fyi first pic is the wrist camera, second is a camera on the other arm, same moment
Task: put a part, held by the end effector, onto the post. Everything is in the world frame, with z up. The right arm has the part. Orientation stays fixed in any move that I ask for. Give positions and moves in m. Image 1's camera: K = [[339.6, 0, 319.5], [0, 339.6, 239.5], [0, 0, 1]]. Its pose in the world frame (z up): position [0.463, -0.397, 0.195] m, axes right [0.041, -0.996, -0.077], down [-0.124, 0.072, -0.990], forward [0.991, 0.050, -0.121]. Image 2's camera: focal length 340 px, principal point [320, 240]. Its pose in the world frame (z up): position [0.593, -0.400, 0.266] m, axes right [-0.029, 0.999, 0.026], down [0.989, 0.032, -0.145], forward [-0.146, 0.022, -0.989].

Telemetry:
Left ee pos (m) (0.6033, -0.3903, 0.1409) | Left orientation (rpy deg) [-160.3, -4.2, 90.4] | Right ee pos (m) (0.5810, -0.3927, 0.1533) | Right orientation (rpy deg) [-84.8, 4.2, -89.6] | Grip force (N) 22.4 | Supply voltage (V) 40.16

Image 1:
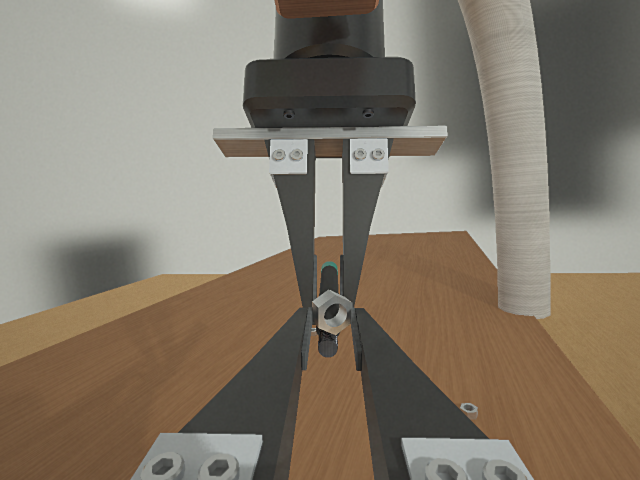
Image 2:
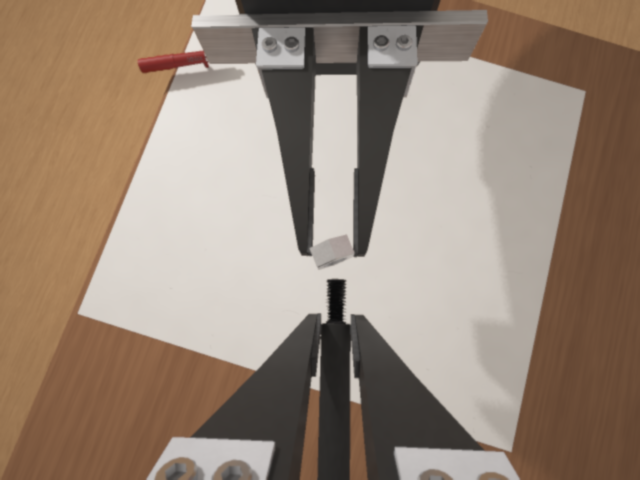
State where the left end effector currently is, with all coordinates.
(0.6033, -0.3903, 0.1409)
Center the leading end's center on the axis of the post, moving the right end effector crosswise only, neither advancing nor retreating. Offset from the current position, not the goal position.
(0.0017, 0.0017, -0.0183)
